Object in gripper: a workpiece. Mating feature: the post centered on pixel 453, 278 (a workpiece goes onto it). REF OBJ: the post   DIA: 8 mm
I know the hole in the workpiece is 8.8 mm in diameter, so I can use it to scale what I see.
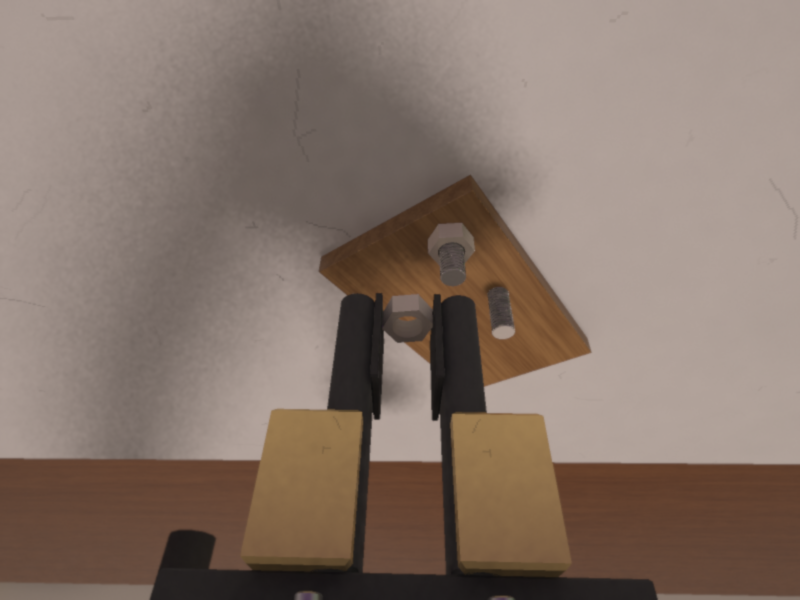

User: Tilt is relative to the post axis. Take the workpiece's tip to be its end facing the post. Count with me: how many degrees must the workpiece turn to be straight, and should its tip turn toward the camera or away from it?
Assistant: 7 degrees, toward the camera.

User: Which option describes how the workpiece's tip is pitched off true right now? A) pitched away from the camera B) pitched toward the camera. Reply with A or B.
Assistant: A
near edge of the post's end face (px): (453, 269)
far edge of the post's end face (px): (453, 286)

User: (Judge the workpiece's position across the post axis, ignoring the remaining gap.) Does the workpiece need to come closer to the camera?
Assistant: Yes.

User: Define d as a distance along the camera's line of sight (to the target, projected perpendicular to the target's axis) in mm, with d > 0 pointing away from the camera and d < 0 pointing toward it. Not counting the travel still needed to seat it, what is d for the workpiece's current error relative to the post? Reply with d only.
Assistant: 2
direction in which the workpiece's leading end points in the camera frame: [-0.01, -0.68, 0.73]
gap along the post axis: 11 mm
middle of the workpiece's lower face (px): (407, 310)

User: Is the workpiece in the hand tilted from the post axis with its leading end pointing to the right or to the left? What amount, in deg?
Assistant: left, 2°

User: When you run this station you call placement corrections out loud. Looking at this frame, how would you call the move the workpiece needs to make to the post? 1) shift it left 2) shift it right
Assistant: 2

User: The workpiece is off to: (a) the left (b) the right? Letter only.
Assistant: a
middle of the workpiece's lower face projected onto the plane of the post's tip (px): (407, 283)
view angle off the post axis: 47°
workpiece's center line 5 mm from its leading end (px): (407, 322)
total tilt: 7°
